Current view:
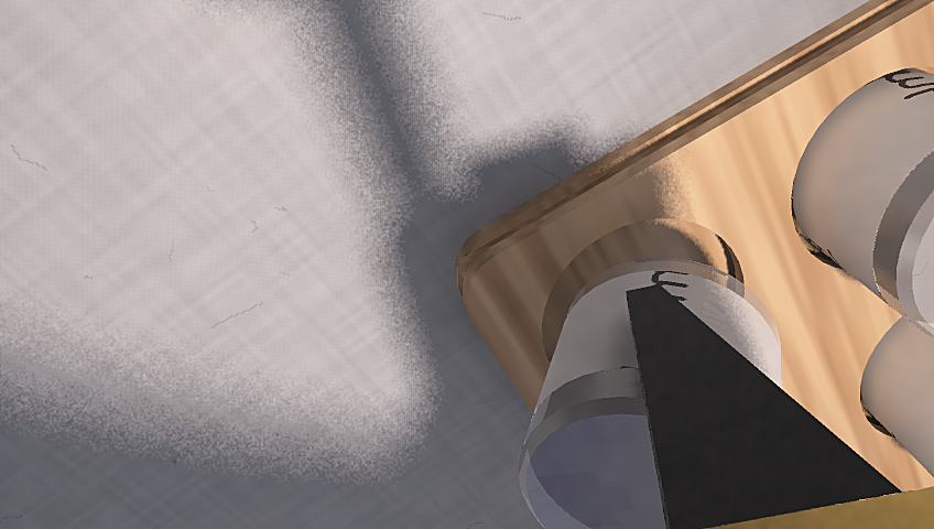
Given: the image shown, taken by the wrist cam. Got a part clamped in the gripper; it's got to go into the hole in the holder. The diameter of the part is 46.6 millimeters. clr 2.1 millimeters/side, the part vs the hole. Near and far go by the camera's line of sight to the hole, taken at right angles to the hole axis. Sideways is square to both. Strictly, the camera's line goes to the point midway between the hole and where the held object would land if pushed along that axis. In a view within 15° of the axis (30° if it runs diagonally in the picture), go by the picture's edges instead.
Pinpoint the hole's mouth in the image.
(644,315)

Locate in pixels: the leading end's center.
(669,341)

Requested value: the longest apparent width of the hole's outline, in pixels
214

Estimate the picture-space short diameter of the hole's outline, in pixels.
168

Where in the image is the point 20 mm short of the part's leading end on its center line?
(659,401)

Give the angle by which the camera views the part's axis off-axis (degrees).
38

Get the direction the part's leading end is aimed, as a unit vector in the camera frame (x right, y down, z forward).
[0.29, -0.54, 0.79]

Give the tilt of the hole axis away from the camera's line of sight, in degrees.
39

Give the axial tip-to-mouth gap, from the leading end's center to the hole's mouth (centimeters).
1.43

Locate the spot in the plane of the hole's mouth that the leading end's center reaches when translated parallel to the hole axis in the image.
(645,308)

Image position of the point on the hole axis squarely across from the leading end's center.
(668,348)

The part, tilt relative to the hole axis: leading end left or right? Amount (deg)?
26° right

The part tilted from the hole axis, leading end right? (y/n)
yes

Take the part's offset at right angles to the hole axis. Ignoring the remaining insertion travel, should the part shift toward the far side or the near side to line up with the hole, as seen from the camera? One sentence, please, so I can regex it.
It should shift toward the far side.
